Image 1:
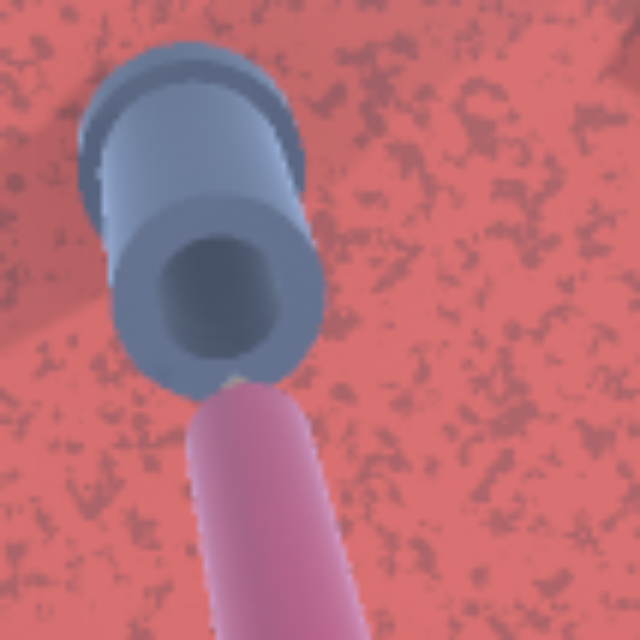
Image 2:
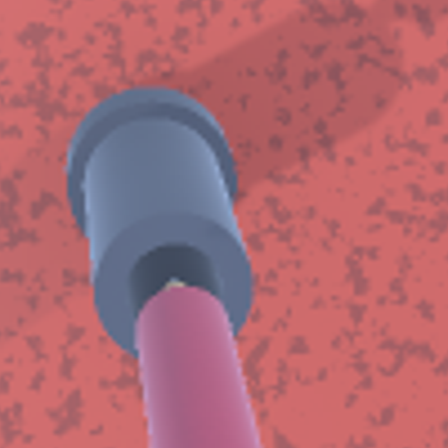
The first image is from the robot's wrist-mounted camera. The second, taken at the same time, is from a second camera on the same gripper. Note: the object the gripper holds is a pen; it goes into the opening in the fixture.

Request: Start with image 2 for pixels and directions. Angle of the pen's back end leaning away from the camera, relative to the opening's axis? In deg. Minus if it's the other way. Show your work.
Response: Leading end at (173, 282)
30 mm back along its center line: (194, 392)
If it were straight, that would be at (196, 392)
The difference has a component of 0.0 px towards the camera
At about 11.06 px/mm, that's 0.0 / 11.06 = 0.0 mm
Its back end leans asin(0.0 / 30) = 0° that way
=> 0

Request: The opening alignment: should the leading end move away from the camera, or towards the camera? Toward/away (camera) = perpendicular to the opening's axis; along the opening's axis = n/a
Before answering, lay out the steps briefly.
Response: Image 2: leading end at (173, 282), opening at (174, 289)
Image 1: leading end at (234, 379), opening at (218, 298)
Let g be the gap along the axis, d the offset away from image 2's camera, and s the offset to the right in image 2
s ≈ 0.1 mm
In image 2 it looks -0.7 mm out along the axis: 0.32 g + 0.95 d = -0.7
In image 1 it looks 6.1 mm out along the axis: 0.29 g - 0.96 d = 6.1
Solving: g = 8.8 mm, d = -3.7 mm
=> Away

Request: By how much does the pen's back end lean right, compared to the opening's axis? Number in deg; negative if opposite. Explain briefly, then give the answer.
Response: Leading end at (173, 282)
30 mm back along its center line: (194, 392)
If it were straight, that would be at (196, 392)
The difference has a component of 1.7 px left
At about 11.61 px/mm, that's 1.7 / 11.61 = 0.1 mm
Its back end leans asin(0.1 / 30) = 0° that way
=> 0

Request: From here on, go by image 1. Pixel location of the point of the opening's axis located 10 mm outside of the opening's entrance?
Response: (226, 337)

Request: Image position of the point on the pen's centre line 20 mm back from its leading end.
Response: (254, 471)

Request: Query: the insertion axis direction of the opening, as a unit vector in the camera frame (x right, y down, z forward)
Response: [-0.07, -0.14, 0.99]

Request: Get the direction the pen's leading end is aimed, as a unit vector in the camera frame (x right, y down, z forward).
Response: [-0.08, -0.14, 0.99]

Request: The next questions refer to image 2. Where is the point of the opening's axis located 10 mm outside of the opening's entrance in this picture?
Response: (180, 321)

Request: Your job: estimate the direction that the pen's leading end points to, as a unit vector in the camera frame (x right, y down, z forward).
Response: [-0.06, -0.15, 0.99]

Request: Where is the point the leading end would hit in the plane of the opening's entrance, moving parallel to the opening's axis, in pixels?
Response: (168, 255)

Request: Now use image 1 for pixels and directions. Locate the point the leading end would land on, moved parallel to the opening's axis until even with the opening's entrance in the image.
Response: (226, 343)

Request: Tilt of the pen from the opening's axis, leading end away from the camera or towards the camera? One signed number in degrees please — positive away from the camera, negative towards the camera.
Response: 0

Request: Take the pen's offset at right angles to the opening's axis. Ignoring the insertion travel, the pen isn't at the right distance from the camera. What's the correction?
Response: Bring it closer to the camera.

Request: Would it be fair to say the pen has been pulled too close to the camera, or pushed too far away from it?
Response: pushed

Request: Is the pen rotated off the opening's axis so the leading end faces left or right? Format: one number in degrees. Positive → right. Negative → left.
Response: 0
